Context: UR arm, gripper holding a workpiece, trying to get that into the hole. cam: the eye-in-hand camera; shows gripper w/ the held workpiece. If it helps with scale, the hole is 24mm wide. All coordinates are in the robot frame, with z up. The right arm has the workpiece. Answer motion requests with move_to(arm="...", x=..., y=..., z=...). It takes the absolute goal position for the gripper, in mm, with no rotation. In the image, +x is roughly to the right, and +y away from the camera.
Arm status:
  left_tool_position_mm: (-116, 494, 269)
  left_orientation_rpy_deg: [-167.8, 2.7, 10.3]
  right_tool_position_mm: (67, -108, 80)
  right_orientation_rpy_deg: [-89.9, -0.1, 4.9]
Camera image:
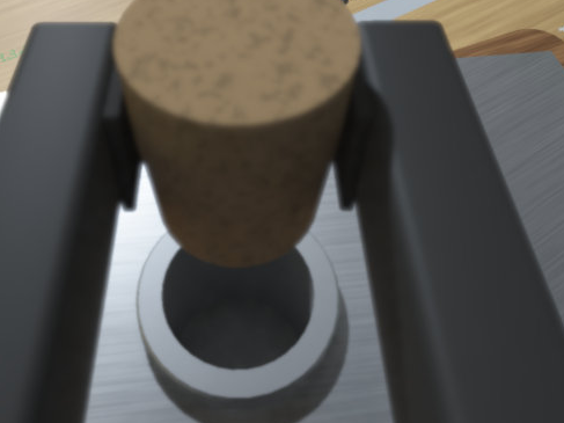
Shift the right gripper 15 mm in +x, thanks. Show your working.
Now at (67, -108, 80)
Move by (15, 0, 0)
x: 67 + 15 = 82
y: -108 + 0 = -108
z: 80 + 0 = 80
So: move_to(arm="right", x=82, y=-108, z=80)
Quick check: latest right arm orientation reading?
[-89.9, -0.1, 4.9]
